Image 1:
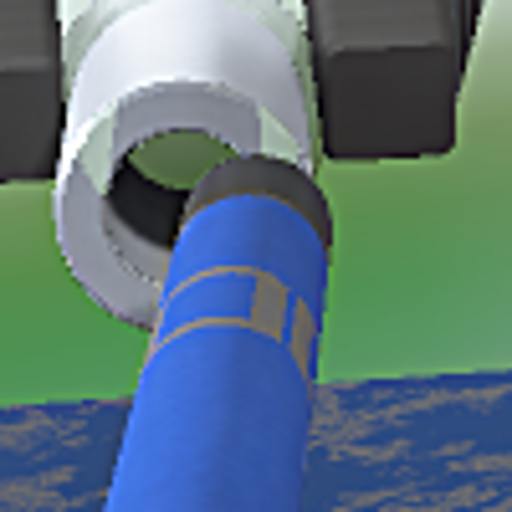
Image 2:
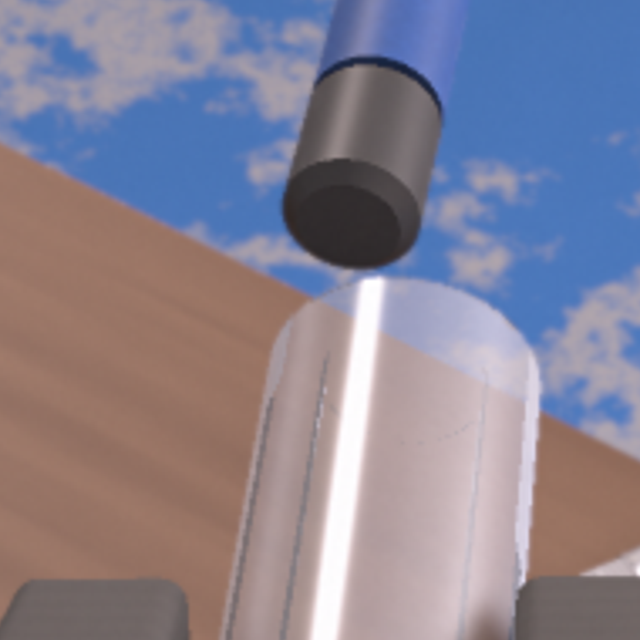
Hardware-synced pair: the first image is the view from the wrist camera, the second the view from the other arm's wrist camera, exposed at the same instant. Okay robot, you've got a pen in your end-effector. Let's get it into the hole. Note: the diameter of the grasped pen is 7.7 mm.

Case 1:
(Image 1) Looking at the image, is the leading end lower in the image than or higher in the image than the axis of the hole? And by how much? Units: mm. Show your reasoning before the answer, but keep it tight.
Leading end at (258, 224), hole at (185, 211)
Gap along the axis ≈ 10.6 mm
Pushed straight in, it lands at (256, 180)
Its miss has a component of 30.0 px up in the image
Scale that way ≈ 18.26 px/mm
Offset = 30.0 / 18.26 = 1.6 mm
=> Higher, 1.6 mm
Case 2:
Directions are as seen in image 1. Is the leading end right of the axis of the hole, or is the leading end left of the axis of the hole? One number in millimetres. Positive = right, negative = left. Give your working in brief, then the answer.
Leading end at (258, 224), hole at (185, 211)
Gap along the axis ≈ 10.6 mm
Pushed straight in, it lands at (256, 180)
Its miss has a component of 72.0 px right
Scale that way ≈ 18.54 px/mm
Offset = 72.0 / 18.54 = 3.9 mm
=> 3.9
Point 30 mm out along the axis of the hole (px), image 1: (180, 349)
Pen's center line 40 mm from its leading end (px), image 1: (218, 435)
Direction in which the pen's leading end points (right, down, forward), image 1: [0.01, -0.35, 0.94]
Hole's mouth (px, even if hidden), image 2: (405, 378)
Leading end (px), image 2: (348, 226)
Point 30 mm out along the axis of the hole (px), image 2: (448, 44)
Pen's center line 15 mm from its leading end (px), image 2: (387, 67)
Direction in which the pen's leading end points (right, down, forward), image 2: [-0.09, 0.70, -0.71]
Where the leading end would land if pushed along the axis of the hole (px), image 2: (327, 355)
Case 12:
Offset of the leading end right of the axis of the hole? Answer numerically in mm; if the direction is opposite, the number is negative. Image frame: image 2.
-4.1
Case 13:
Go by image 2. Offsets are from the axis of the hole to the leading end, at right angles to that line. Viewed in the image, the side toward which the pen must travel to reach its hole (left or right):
Right
